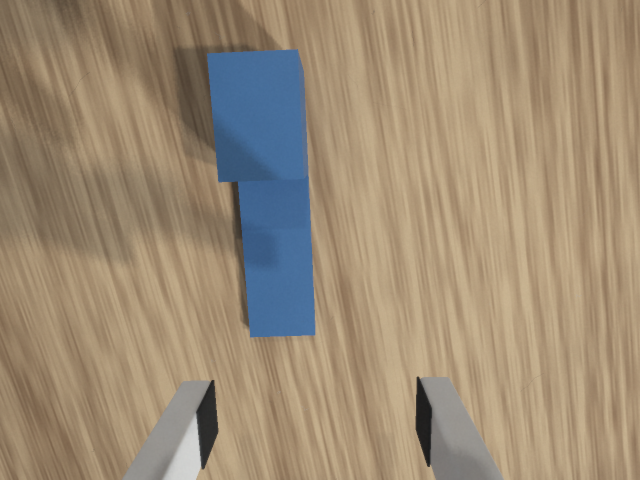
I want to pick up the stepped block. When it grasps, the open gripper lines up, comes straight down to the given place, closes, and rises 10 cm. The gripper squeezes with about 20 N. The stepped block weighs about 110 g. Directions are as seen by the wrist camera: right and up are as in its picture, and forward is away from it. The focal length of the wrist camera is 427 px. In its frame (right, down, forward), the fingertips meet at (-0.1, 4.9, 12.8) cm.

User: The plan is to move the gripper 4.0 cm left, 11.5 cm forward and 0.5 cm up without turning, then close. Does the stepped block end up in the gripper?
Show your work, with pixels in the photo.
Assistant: Open fingertips: (195, 318) and (300, 316)
Their height above the table: 0.4 cm
Way in: a finger hits the stepped block at (300, 305).
Answer: No.

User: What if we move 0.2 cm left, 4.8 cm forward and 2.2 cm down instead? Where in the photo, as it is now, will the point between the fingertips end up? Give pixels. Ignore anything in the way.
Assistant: (312, 412)

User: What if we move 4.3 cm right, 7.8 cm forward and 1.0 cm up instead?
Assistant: (406, 321)

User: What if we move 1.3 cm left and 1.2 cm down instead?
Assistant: (272, 442)

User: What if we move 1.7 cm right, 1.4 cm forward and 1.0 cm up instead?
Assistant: (368, 357)
